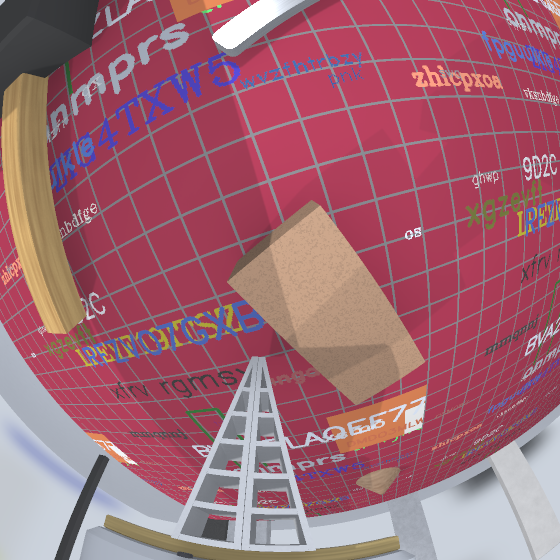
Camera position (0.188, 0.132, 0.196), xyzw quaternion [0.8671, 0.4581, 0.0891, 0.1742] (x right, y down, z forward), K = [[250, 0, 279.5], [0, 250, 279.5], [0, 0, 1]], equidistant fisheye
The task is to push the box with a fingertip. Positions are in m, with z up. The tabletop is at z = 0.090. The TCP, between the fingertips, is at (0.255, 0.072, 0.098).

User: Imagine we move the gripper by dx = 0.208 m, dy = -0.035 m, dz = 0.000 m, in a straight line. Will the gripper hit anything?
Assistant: No.

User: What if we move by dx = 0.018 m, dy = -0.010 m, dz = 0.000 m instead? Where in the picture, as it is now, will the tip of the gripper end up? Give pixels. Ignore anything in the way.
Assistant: (263, 392)

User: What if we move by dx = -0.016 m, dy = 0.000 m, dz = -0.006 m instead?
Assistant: (241, 339)
